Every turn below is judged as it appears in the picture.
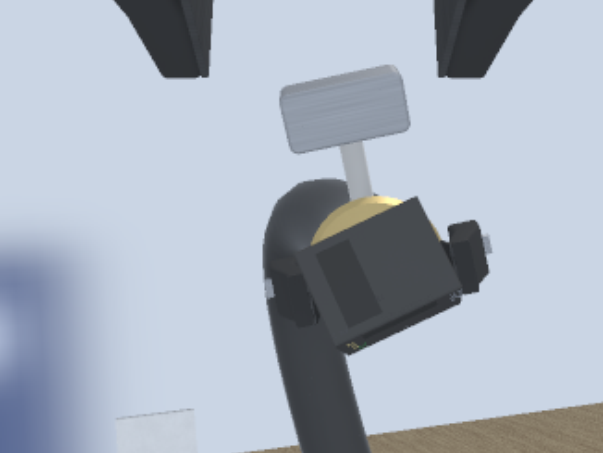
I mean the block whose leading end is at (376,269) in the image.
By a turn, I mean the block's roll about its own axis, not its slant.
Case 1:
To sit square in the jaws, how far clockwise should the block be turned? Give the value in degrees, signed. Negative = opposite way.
13
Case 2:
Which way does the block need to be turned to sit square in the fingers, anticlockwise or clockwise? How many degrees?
clockwise, 13°
